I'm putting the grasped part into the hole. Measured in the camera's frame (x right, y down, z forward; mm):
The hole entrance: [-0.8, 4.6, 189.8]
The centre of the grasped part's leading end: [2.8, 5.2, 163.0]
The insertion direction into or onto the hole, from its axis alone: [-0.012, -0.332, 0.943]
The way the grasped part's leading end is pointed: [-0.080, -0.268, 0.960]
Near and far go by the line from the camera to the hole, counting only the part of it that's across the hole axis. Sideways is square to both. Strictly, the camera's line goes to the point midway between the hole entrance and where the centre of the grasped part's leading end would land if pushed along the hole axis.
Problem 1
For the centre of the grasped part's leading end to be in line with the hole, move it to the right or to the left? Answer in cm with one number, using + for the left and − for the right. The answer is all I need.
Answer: 0.4
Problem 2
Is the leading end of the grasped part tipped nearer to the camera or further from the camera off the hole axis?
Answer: further
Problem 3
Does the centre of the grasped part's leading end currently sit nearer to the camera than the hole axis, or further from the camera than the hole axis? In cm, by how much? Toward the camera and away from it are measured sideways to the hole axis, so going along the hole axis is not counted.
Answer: nearer, 0.8 cm
